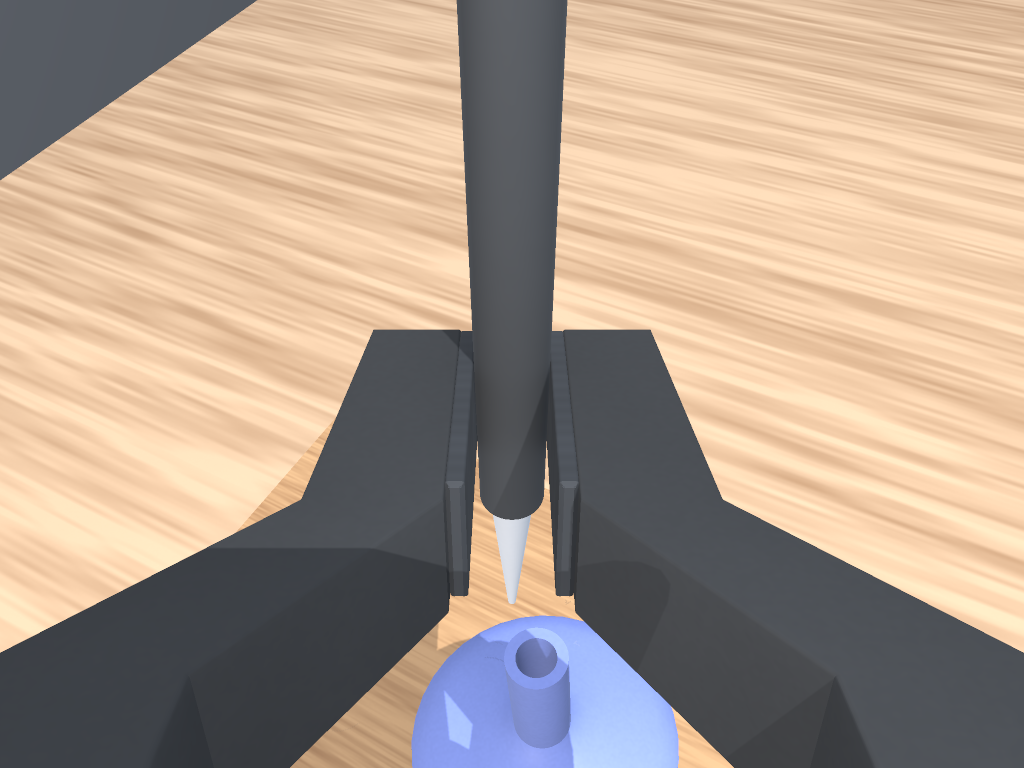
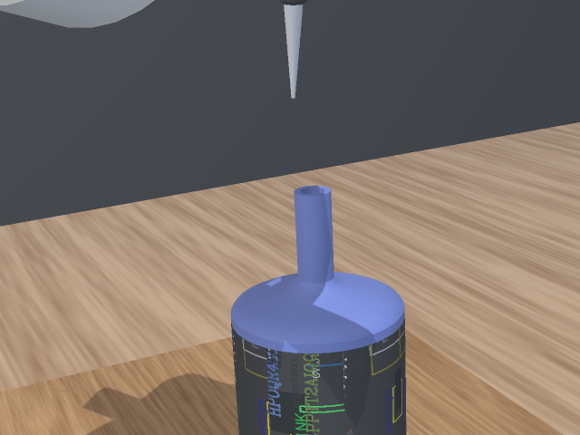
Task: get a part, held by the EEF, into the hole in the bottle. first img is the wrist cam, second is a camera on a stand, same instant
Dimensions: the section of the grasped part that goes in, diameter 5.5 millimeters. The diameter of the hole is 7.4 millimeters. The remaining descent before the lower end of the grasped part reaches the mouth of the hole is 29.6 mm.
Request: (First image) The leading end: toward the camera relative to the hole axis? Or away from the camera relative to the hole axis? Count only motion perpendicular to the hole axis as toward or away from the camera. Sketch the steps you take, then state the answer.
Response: The first image: leading end at x=512, y=600, hole at x=536, y=657
The second image: leading end at x=293, y=97, hole at x=312, y=190
Let g be the gap along the axis, d the offset away from the first image's camera, and s the offset to the right in the first image
s ≈ -2.9 mm
In the first image it looks 8.4 mm out along the axis: 0.42 g + 0.91 d + 0.02 s = 8.4
In the second image it looks 27.7 mm out along the axis: 0.96 g + 0.25 d - 0.14 s = 27.7
Solving: g = 29.6 mm, d = -4.4 mm
Final answer: Toward

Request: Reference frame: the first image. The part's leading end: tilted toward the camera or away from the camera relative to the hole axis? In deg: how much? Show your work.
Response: Leading end at x=512, y=600
50 mm back along its center line: x=512, y=378
If it were straight, that would be at x=483, y=377
The difference has a component of 4.0 px toward the camera
At about 6.94 px/mm, that's 4.0 / 6.94 = 0.6 mm
Its top leans asin(0.6 / 50) = 1° that way, so its leading end points away from the camera
Final answer: Away, 1°

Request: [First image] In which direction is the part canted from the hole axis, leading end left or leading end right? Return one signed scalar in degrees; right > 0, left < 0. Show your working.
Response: Leading end at x=512, y=600
50 mm back along its center line: x=512, y=378
If it were straight, that would be at x=483, y=377
The difference has a component of 28.1 px right
At about 9.33 px/mm, that's 28.1 / 9.33 = 3.0 mm
Its top leans asin(3.0 / 50) = 3° that way, so its leading end points left
Final answer: -3
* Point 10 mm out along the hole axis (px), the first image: x=533, y=632
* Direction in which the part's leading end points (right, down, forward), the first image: [0.00, 0.66, 0.75]
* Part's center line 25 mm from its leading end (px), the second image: x=293, y=12
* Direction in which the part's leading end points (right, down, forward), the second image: [0.00, 0.94, 0.34]
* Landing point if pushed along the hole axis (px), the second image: x=297, y=193
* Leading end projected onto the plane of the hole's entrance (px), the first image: x=522, y=682

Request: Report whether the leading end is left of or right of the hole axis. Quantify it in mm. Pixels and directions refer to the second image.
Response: Left, 4.6 mm

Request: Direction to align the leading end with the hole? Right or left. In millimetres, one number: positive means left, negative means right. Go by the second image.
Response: -4.6

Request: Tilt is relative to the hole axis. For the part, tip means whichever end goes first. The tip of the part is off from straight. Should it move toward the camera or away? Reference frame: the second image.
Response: toward

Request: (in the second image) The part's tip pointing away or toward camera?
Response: away
